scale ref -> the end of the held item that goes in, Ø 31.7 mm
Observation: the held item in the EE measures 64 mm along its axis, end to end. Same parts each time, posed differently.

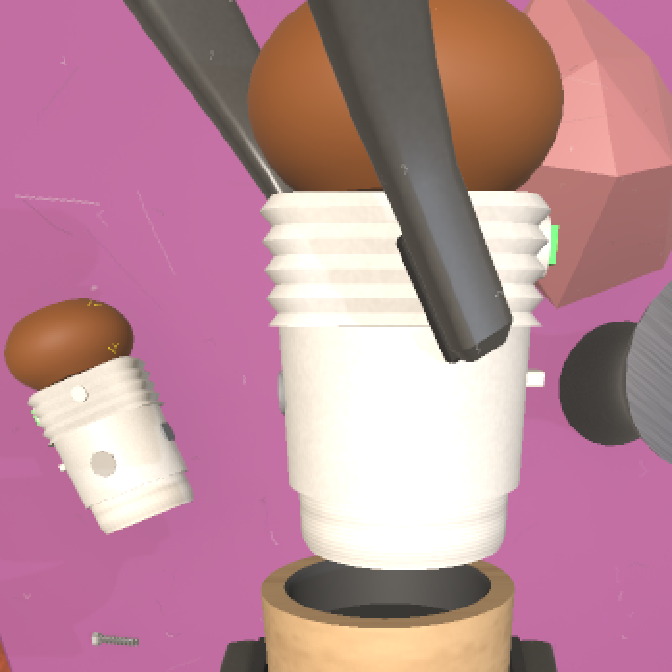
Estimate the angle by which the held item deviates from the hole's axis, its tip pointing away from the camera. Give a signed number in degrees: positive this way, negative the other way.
0

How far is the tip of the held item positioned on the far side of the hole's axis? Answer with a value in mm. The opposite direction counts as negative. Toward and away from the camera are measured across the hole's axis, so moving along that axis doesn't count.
-1.9

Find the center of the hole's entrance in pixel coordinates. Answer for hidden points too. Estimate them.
(387, 582)

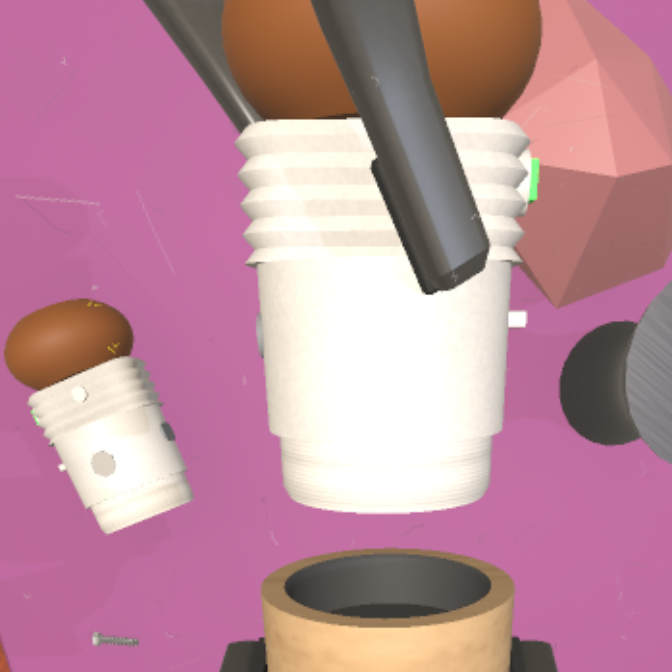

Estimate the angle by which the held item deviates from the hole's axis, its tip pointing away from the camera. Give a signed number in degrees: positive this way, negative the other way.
0

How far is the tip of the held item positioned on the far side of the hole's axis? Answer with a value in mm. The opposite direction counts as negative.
0.0

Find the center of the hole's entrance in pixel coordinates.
(387, 582)

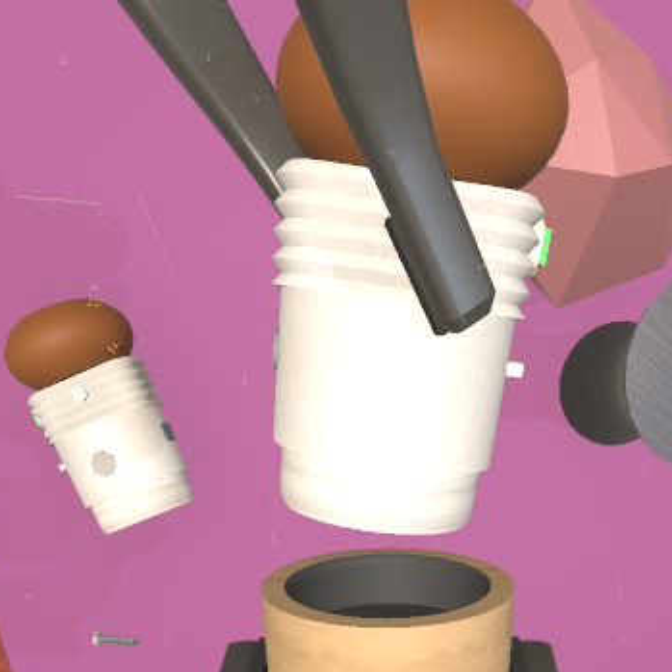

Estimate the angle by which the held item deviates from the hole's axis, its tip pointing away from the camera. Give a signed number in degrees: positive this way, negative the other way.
0

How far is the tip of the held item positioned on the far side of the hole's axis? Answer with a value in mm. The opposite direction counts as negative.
6.6

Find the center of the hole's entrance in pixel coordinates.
(387, 582)
